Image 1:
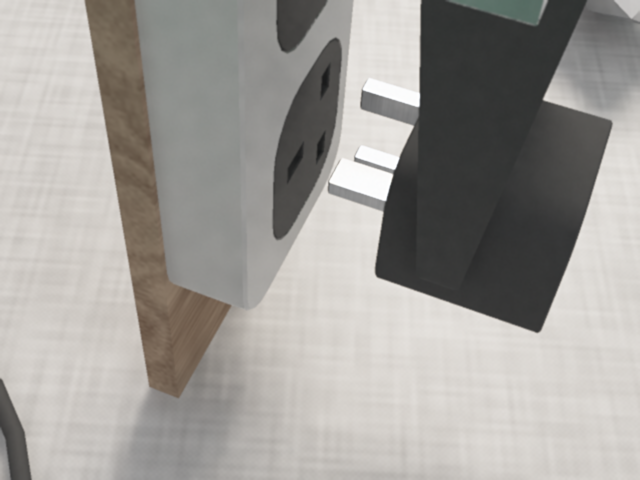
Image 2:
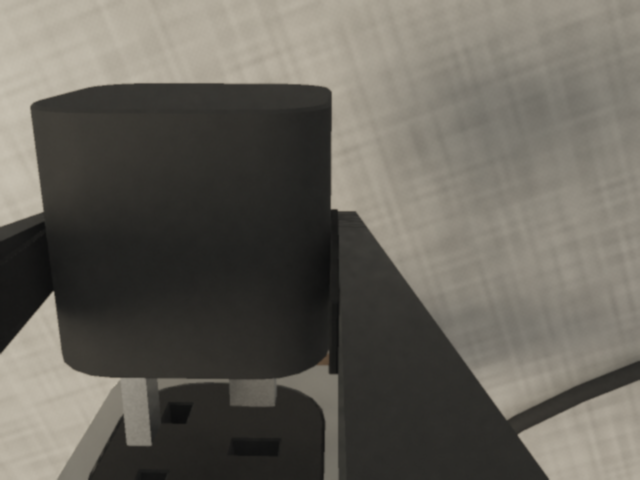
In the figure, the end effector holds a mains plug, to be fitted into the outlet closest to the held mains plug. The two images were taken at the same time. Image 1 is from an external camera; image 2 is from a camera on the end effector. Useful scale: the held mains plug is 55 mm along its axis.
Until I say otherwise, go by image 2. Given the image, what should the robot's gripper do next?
It's lined up and straight, so slide it straight in.
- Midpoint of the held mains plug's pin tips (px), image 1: [345, 153]
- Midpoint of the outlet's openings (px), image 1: [307, 141]
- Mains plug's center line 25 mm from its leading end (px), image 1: [446, 186]
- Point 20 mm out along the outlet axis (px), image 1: [387, 167]
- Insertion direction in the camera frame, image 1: [-0.93, -0.32, 0.20]
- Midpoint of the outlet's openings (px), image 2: [214, 446]
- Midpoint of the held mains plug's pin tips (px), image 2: [212, 401]
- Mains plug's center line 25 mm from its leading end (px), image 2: [206, 273]
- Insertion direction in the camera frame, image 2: [-0.01, 0.95, 0.31]
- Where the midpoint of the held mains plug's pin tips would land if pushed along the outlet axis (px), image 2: [215, 445]
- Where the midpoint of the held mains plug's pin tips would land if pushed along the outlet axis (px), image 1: [307, 141]
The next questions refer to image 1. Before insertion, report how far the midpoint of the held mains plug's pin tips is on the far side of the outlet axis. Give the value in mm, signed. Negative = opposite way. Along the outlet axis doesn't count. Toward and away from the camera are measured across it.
0.1
